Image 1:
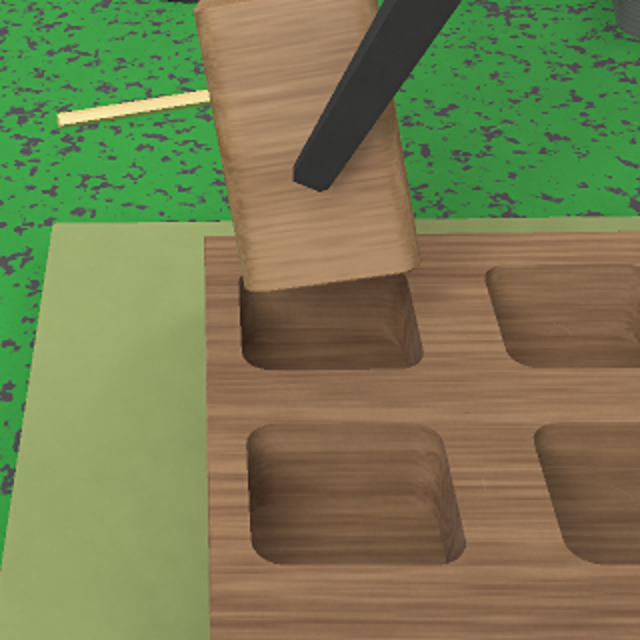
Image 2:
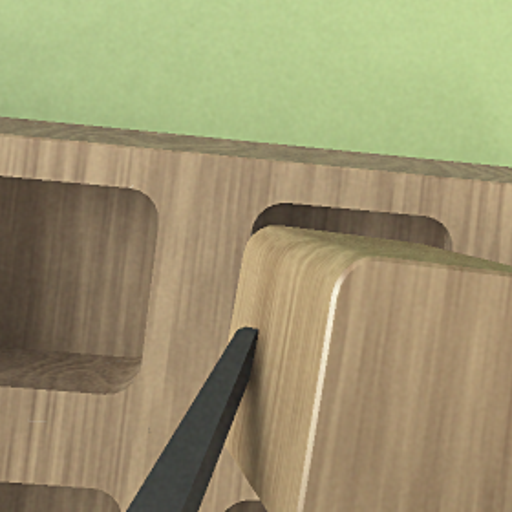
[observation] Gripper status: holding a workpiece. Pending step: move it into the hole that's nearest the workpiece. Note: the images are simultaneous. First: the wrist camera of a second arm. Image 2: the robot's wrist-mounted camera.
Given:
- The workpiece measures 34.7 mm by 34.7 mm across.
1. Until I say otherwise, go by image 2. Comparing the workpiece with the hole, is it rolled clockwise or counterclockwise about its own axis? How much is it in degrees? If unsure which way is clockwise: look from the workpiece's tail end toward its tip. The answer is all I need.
4.0° clockwise
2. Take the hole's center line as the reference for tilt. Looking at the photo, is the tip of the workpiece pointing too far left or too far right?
It's pointing too far left.
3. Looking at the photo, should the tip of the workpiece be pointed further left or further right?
It should be pointed further right.
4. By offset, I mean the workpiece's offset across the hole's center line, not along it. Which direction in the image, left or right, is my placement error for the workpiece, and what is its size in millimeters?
Left, 1.3 mm
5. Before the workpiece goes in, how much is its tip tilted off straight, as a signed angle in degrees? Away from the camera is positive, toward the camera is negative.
+10.2°
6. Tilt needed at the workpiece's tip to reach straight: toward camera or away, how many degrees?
Toward, 10.2°
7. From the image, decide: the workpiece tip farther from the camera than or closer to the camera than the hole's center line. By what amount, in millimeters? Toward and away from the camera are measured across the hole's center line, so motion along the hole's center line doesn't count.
0.7 mm farther
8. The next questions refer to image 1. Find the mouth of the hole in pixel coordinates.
[327, 315]
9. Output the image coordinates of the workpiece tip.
[332, 257]
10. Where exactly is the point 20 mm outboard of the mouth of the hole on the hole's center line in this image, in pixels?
[329, 234]
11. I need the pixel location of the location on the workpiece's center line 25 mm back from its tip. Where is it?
[312, 139]
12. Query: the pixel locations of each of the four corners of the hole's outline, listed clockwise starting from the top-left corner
[237, 267], [404, 265], [427, 369], [242, 370]
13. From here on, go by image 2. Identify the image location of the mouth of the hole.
[344, 310]
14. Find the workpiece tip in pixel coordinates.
[332, 341]
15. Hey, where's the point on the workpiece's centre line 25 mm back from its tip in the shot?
[377, 369]
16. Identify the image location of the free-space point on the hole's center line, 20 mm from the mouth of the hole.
[340, 346]
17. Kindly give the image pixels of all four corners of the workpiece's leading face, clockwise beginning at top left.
[251, 225], [441, 249], [412, 454], [212, 443]
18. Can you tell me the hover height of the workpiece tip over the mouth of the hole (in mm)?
15.4
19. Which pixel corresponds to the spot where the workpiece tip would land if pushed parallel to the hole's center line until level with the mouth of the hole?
[336, 313]
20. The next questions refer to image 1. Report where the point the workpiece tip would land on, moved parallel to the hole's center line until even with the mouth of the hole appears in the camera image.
[331, 319]
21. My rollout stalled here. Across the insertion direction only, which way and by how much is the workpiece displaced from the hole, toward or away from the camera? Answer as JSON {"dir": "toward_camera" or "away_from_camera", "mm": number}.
{"dir": "toward_camera", "mm": 1.3}
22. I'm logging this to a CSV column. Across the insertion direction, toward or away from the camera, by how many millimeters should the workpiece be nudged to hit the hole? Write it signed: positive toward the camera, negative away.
-1.3
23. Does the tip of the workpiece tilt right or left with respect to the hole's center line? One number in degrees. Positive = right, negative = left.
10.9
